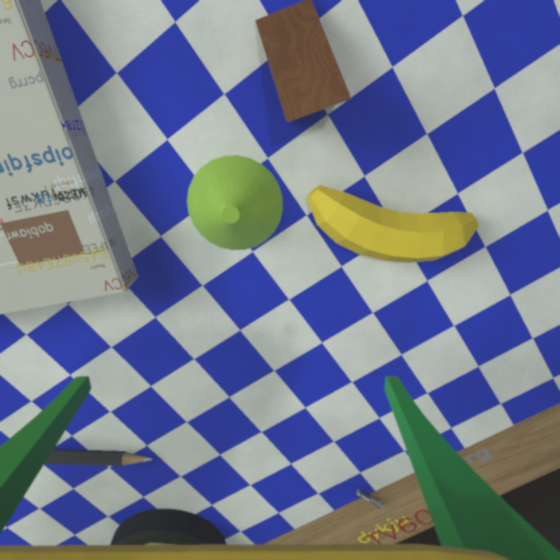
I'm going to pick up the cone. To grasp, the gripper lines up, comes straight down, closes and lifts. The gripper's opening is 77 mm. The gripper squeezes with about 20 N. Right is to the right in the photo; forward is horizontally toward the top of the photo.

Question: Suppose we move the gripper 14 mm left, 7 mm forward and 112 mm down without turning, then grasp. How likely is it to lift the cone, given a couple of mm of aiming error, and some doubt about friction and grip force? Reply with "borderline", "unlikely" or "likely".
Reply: unlikely
